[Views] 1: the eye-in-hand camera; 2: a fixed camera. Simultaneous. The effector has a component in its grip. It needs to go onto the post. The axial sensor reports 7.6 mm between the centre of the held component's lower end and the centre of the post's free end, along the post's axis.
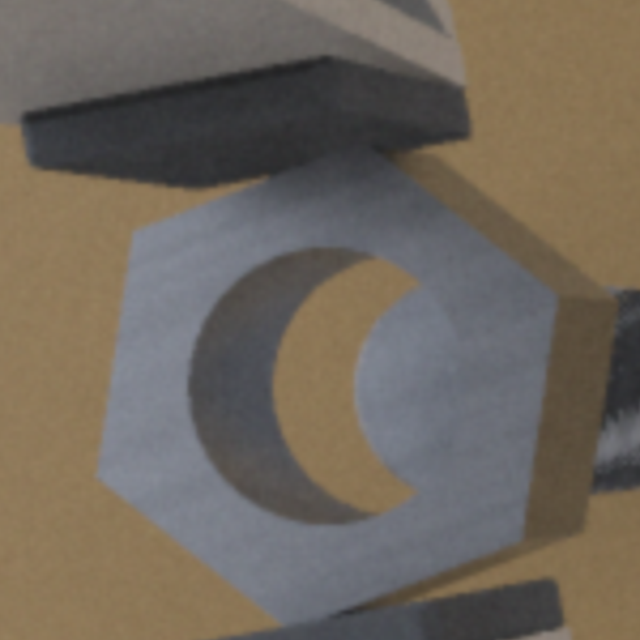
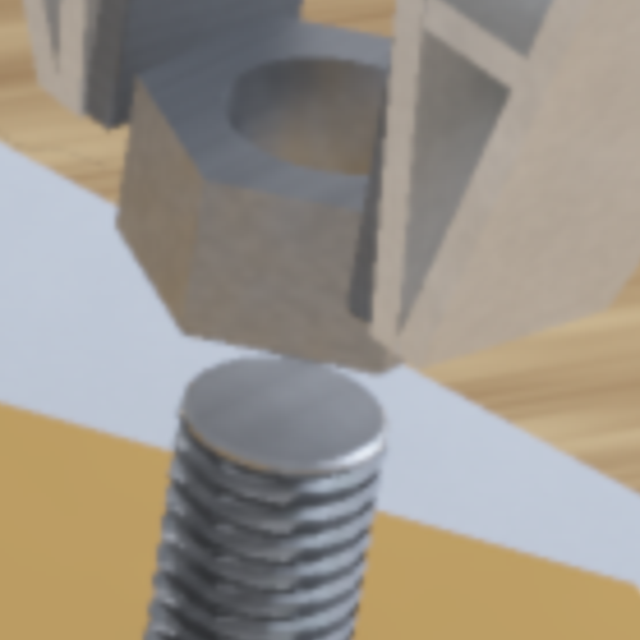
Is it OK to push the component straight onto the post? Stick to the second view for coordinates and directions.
Yes. It's lined up and straight, so guide it straight on.
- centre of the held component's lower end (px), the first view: (404, 386)
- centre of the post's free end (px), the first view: (466, 389)
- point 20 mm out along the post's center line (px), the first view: (289, 390)
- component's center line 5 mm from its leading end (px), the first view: (360, 386)
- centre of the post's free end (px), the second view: (286, 408)
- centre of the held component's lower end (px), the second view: (310, 272)
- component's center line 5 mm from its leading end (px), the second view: (326, 180)
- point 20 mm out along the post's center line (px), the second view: (347, 40)
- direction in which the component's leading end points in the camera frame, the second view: [-0.03, 0.84, 0.55]
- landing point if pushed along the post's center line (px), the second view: (287, 409)
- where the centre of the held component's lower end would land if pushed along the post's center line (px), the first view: (465, 386)
